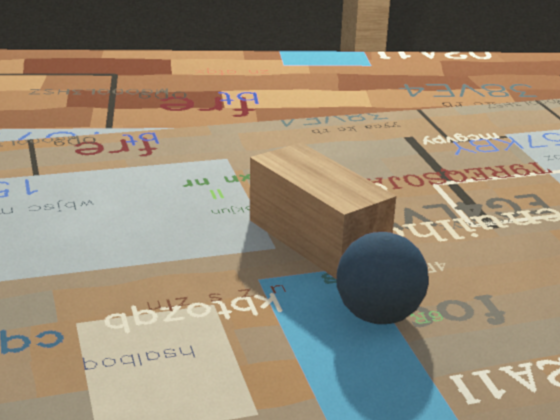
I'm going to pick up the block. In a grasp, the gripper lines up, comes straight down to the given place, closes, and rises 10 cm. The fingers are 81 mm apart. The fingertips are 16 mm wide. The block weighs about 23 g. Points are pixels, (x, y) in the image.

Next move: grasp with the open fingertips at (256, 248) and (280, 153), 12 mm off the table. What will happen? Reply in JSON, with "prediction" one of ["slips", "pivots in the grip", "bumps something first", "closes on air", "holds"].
{"prediction": "slips"}
